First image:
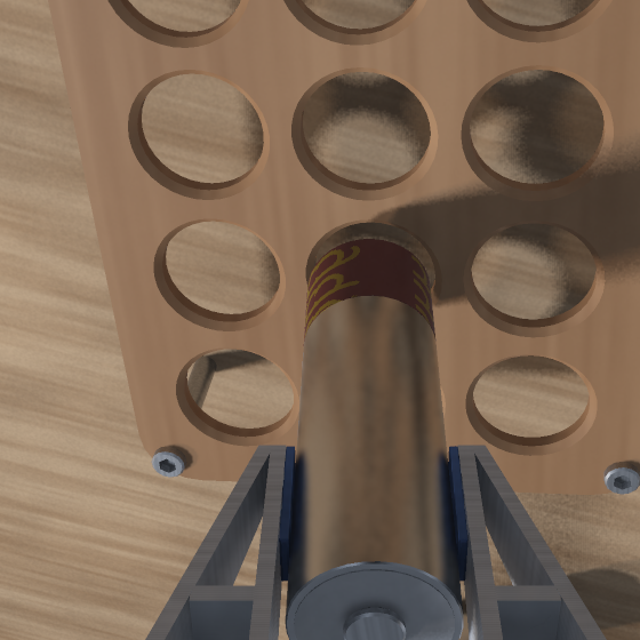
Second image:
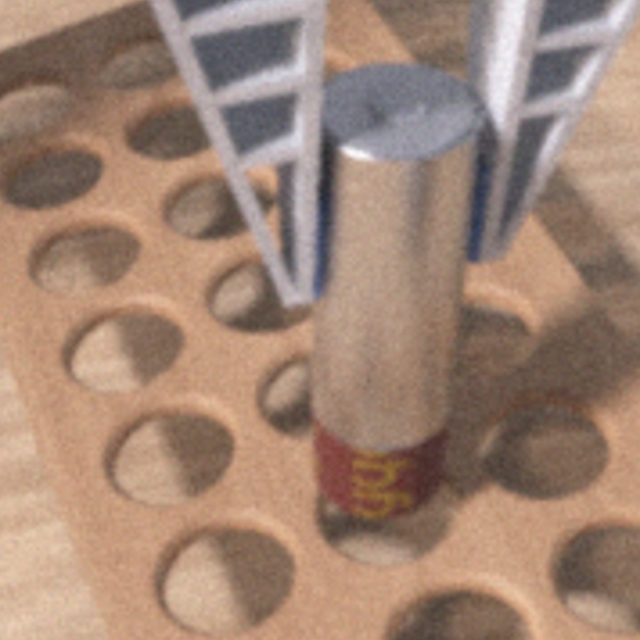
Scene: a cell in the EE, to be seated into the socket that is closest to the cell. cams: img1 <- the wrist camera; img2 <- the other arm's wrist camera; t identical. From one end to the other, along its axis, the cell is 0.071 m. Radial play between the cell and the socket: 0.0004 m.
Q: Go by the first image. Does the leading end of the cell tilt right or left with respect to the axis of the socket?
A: Left
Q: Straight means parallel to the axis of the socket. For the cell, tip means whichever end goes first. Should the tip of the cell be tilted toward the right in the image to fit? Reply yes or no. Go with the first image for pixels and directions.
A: yes
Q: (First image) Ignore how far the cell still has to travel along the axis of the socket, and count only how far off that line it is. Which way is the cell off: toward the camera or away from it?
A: Toward the camera, 2.3 mm.
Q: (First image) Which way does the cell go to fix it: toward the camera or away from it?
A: Away from the camera, 2.3 mm.
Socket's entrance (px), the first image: [373, 278]
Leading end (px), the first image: [368, 289]
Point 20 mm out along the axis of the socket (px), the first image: [360, 346]
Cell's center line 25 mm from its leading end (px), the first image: [370, 382]
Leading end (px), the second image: [379, 467]
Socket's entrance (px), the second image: [388, 503]
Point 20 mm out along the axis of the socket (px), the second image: [377, 426]
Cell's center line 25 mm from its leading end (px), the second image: [384, 358]
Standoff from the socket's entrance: 6.9 mm
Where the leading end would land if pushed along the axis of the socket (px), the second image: [383, 493]
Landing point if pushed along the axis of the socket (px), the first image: [373, 267]
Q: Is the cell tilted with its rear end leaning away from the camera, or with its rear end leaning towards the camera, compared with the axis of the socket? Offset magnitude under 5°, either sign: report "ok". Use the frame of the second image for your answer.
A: ok
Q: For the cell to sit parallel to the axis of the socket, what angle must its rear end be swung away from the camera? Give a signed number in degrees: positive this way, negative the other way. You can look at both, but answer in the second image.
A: -1
